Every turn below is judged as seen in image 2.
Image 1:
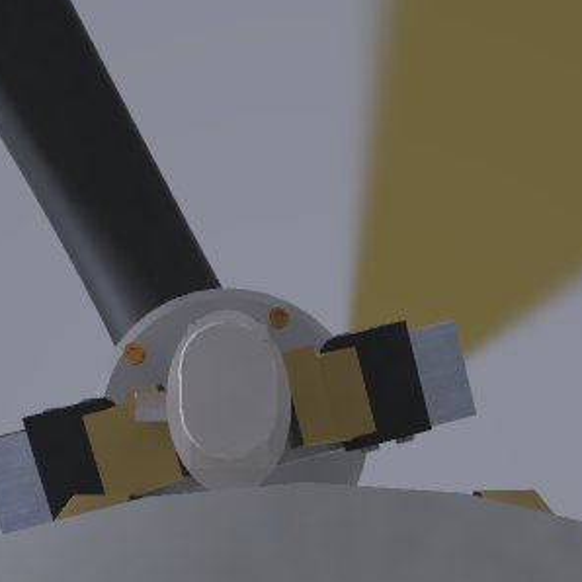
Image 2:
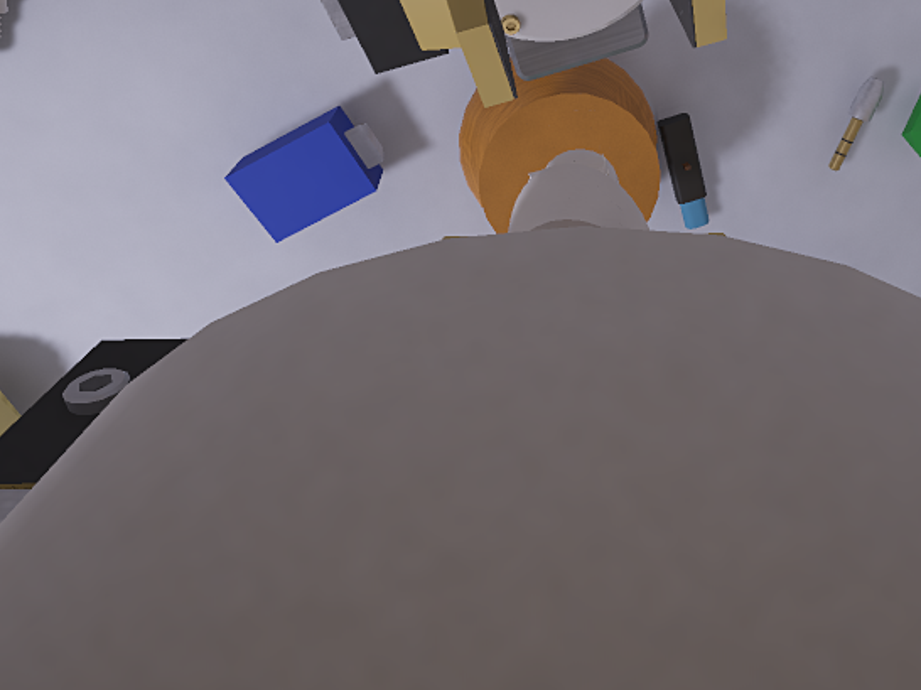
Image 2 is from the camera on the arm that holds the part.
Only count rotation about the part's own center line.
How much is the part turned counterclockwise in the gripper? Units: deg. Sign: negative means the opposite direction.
14
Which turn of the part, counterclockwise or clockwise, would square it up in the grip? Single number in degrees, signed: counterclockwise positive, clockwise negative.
-14
